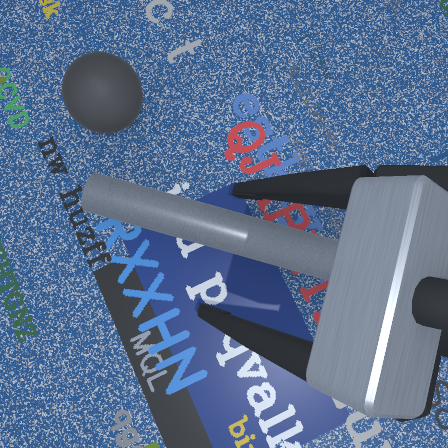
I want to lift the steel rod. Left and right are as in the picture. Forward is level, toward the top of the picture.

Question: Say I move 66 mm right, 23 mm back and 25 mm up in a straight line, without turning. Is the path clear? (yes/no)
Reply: yes
